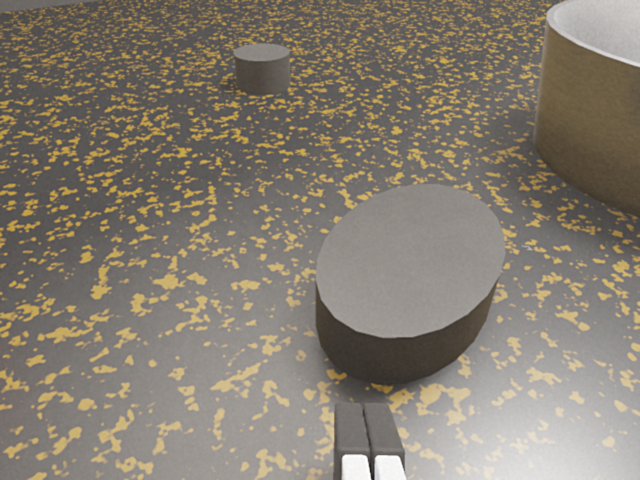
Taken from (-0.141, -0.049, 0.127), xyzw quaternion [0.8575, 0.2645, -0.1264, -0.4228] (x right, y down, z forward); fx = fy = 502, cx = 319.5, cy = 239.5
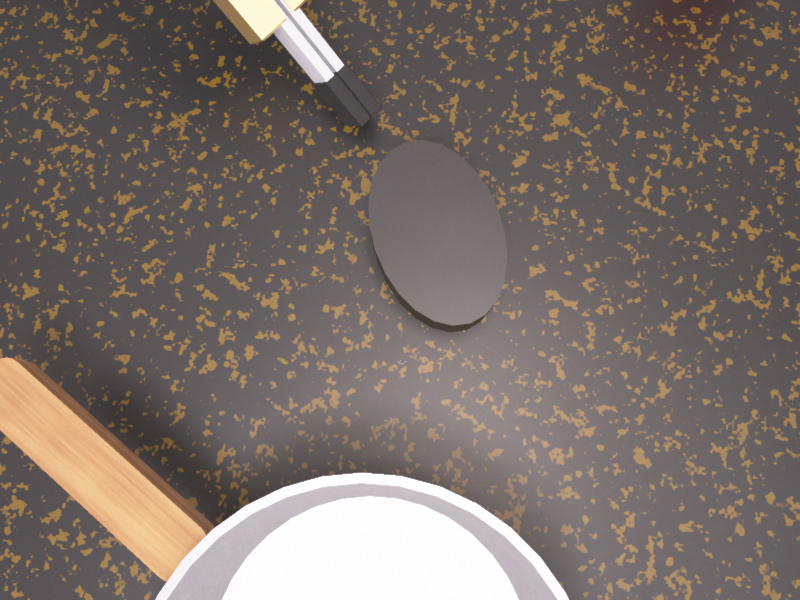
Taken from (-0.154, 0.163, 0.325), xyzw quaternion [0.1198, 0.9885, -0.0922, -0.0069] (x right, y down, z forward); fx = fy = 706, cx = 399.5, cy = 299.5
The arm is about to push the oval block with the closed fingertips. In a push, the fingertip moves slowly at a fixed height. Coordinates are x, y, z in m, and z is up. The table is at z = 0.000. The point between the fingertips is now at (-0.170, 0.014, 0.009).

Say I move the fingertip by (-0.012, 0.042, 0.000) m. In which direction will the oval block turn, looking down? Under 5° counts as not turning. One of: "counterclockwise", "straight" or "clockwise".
straight

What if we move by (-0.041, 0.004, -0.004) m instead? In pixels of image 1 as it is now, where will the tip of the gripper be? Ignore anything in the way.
(247, 370)
